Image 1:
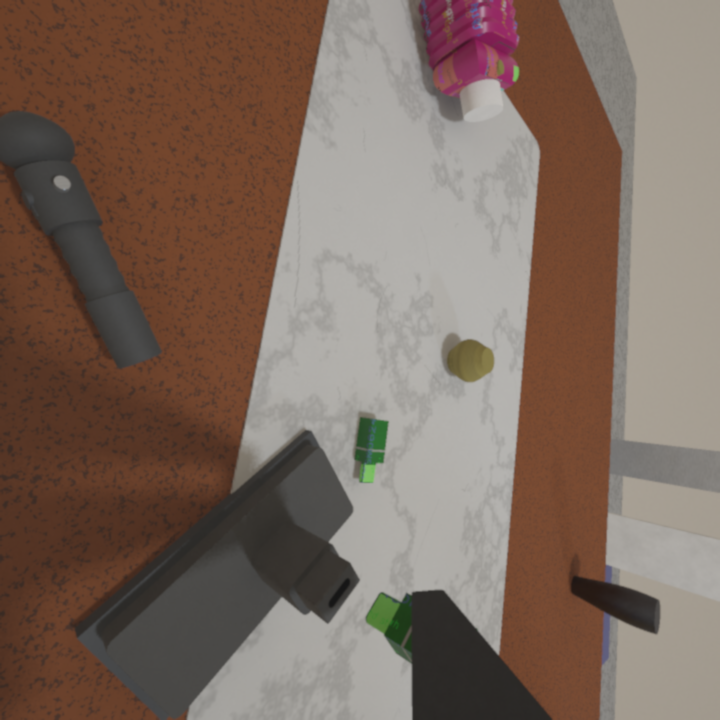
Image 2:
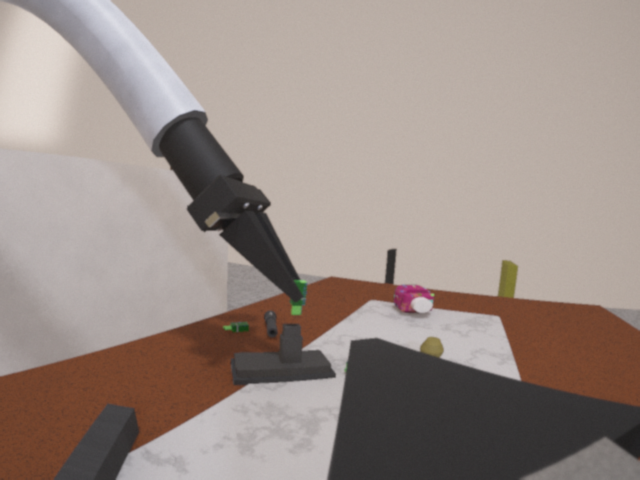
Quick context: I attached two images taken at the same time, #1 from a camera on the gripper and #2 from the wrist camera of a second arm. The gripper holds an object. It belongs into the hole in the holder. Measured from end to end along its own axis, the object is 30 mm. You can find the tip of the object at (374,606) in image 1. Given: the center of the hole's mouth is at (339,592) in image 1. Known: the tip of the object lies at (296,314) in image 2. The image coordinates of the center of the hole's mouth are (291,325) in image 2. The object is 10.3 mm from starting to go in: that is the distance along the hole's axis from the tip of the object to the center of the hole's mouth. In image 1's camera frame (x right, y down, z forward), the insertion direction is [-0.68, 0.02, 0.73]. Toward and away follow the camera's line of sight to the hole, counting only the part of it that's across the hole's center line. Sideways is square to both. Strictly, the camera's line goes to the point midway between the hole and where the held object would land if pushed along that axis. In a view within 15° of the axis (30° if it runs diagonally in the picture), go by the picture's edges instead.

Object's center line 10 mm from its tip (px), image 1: (402,623)
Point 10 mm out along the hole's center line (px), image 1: (363,608)
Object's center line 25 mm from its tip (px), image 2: (298,286)
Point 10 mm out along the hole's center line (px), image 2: (292,314)
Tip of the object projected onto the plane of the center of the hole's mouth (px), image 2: (295,326)
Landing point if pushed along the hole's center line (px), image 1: (349,590)

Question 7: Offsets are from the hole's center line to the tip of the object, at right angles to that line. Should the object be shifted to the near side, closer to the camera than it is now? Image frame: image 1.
Yes

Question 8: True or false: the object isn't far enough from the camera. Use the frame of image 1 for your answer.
False

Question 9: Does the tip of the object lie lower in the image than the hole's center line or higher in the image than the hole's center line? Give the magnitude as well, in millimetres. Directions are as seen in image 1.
Higher, 1.9 mm

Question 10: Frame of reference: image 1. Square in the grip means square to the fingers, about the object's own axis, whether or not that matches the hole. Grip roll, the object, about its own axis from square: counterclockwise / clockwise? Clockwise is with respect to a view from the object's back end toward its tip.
Counterclockwise
